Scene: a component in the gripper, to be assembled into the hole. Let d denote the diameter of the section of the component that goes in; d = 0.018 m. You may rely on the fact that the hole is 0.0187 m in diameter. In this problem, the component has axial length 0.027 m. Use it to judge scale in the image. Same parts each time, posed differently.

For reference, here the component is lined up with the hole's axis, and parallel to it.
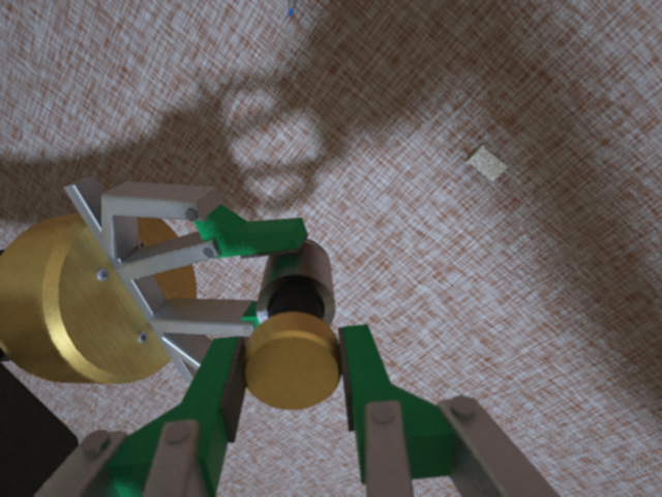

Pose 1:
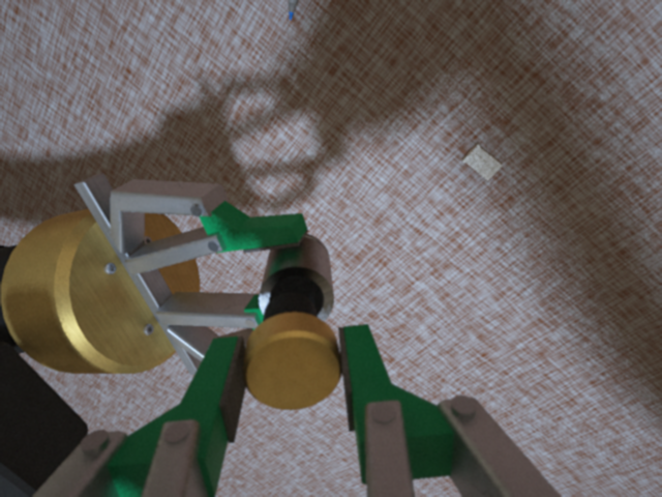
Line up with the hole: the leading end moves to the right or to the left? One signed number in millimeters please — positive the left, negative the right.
-1.8
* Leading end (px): (290, 315)
